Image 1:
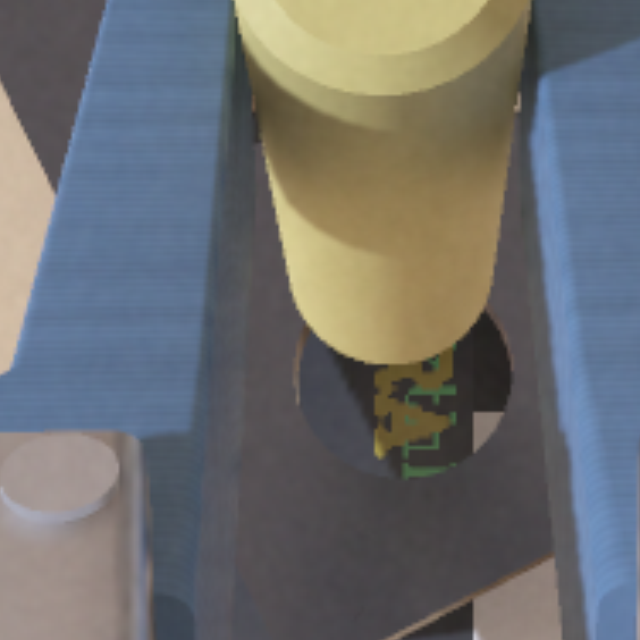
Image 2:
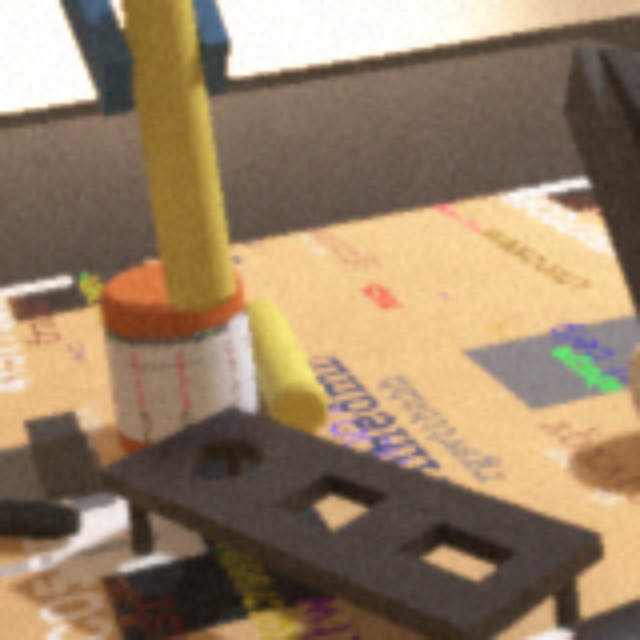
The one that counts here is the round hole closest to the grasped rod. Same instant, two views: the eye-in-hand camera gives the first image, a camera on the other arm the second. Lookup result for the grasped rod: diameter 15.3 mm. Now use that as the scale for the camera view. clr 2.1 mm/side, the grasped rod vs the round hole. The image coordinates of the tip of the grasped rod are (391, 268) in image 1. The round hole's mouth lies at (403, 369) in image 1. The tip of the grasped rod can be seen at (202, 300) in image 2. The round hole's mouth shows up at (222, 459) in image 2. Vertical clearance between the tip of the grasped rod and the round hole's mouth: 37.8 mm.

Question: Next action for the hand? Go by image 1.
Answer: It's lined up and straight, so push it straight in.
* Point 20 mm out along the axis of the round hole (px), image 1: (396, 322)
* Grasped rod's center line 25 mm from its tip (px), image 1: (388, 182)
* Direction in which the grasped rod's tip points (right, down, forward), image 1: [0.00, 0.29, 0.96]
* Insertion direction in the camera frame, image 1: [0.03, 0.29, 0.96]
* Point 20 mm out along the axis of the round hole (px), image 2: (212, 375)
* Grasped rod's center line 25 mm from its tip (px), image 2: (185, 192)
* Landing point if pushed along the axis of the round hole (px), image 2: (222, 459)
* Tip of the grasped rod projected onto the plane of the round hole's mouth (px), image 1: (405, 364)
